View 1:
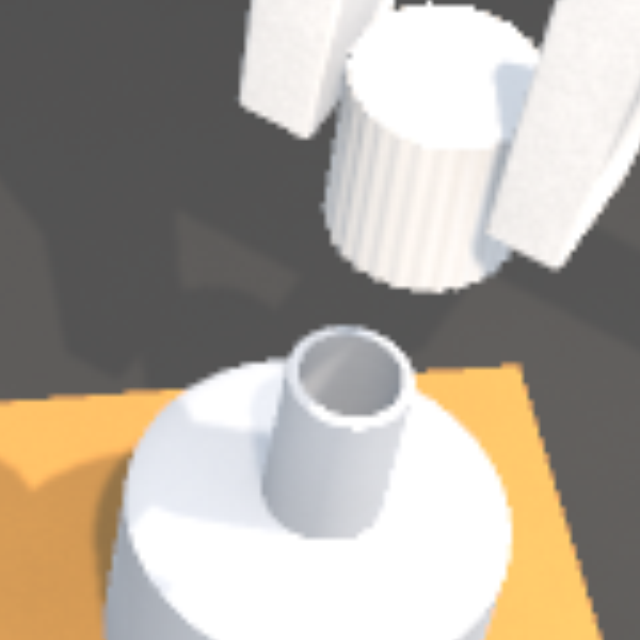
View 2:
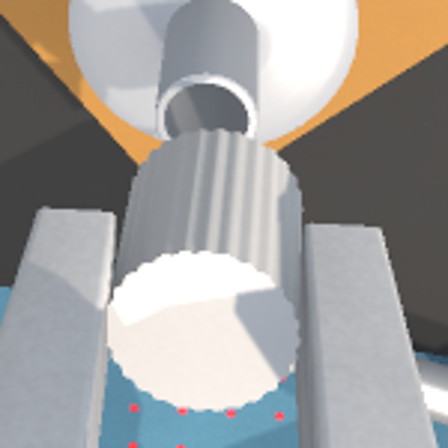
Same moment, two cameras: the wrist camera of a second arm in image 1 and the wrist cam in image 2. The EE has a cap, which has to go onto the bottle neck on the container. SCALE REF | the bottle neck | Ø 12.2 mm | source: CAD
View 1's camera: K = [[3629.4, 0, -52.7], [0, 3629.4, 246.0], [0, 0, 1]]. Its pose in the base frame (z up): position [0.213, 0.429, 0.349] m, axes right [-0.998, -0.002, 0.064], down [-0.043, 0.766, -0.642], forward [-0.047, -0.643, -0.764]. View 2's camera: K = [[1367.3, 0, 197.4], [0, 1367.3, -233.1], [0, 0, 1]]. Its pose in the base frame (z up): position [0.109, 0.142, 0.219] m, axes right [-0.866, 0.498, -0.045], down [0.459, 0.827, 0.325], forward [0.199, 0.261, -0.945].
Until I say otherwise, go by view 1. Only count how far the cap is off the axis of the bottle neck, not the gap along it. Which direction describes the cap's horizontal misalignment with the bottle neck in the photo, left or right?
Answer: Right

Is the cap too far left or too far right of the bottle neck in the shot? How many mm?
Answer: Right, 2.7 mm

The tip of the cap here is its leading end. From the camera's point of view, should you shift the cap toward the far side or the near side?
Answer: The near side

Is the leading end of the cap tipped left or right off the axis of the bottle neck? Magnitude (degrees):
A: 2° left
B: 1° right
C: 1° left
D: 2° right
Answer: D
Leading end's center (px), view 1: (420, 218)
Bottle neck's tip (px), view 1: (351, 375)
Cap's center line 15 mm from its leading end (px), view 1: (442, 104)
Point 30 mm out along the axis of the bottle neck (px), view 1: (401, 165)
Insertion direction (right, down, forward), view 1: [-0.06, 0.64, 0.76]
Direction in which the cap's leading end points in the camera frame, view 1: [-0.03, 0.66, 0.75]
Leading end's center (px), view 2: (216, 202)
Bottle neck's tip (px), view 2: (206, 120)
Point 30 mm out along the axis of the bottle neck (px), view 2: (194, 297)
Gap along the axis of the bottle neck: 20.3 mm
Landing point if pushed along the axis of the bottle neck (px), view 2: (221, 93)
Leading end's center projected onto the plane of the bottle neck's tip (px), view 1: (385, 357)
